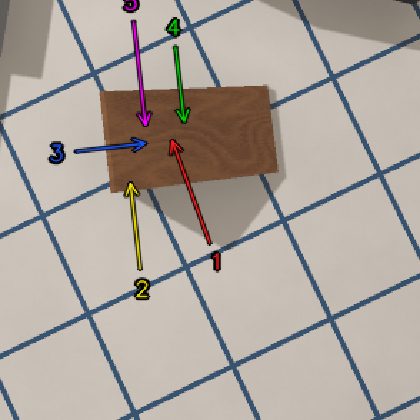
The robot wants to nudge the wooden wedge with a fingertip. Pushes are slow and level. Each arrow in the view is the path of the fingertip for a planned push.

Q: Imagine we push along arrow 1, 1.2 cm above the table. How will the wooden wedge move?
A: It slides along with almost no turn.
